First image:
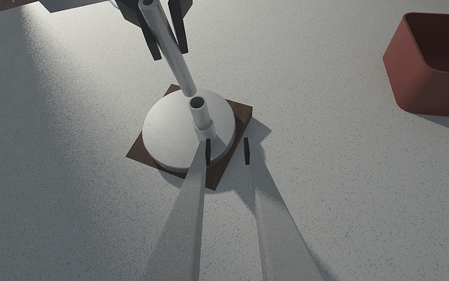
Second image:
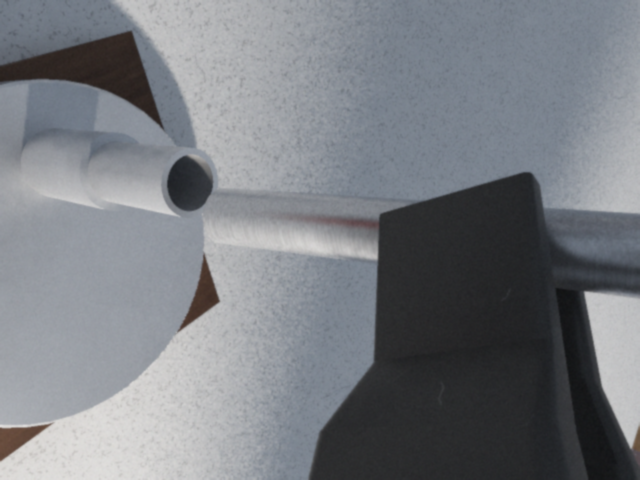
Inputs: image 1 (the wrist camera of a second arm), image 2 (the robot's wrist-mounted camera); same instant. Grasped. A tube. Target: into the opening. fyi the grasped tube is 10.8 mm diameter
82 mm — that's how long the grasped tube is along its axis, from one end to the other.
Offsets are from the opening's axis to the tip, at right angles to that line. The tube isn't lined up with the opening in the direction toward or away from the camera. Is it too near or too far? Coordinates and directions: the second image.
Too far

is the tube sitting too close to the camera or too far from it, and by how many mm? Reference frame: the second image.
too far from the camera, 1.1 mm

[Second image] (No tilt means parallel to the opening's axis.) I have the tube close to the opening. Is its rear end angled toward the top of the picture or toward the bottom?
Top

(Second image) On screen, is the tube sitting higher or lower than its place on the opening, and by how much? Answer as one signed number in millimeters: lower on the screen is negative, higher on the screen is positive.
-5.3 mm

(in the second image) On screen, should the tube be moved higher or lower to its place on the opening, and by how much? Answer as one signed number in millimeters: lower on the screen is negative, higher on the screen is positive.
+5.3 mm

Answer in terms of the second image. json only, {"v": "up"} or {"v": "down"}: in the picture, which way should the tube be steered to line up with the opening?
{"v": "up"}

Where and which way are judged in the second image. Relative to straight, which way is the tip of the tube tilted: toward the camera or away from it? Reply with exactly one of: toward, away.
toward

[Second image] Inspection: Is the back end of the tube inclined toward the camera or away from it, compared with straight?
The back end is inclined 6° away from the camera.

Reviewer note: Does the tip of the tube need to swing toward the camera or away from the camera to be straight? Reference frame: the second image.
The tip needs to swing 6° away from the camera.
